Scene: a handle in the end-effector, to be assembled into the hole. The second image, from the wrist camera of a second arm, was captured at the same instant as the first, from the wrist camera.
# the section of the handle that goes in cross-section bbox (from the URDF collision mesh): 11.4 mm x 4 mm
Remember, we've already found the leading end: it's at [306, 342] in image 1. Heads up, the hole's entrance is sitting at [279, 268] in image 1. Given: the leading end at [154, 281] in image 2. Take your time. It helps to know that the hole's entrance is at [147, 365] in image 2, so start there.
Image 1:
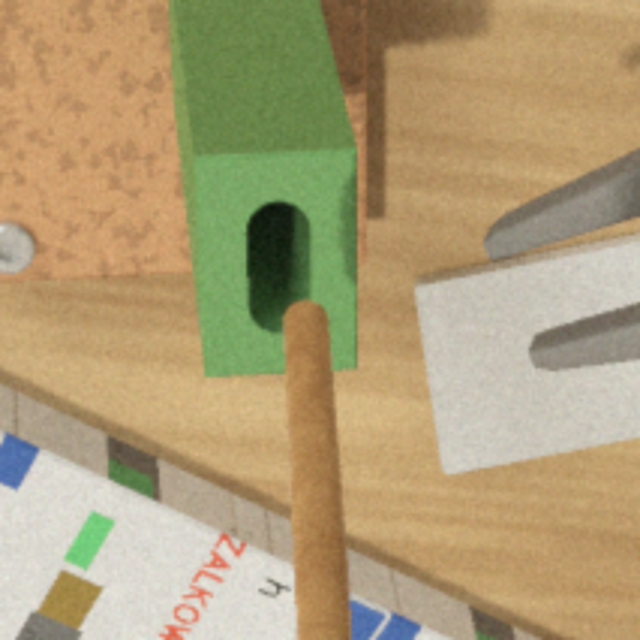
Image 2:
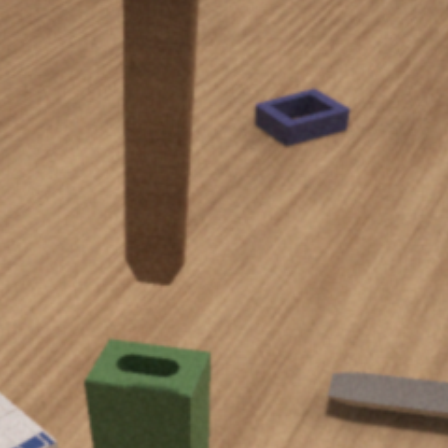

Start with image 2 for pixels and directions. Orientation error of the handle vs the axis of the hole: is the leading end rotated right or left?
left
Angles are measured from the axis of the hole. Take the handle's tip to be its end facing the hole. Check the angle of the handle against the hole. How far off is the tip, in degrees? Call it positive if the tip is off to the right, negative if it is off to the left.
-4°
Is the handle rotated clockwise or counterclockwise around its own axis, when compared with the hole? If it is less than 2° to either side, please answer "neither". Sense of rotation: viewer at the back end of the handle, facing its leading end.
neither
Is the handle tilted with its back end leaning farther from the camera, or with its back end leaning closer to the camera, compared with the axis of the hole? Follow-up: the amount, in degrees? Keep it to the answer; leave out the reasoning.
2° farther
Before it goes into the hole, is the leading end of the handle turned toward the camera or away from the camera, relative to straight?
toward
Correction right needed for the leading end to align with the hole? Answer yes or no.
no
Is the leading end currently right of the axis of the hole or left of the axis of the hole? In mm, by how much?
2.2 mm right
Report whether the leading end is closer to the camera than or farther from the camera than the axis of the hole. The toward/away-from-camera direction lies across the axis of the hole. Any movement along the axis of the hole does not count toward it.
closer
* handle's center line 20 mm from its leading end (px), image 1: [312, 446]
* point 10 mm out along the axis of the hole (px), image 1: [287, 316]
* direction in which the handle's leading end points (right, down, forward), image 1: [-0.04, -0.62, 0.78]
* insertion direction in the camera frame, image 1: [-0.10, -0.65, 0.75]
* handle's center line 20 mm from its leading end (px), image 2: [156, 171]
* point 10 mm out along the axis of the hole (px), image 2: [145, 324]
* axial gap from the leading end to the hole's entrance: 20.5 mm
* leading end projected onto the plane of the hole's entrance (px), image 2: [158, 369]
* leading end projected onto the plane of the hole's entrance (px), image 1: [287, 242]
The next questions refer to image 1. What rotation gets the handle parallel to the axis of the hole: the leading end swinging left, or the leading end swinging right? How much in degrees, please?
3° left
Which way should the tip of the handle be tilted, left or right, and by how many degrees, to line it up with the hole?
Left, 3 degrees
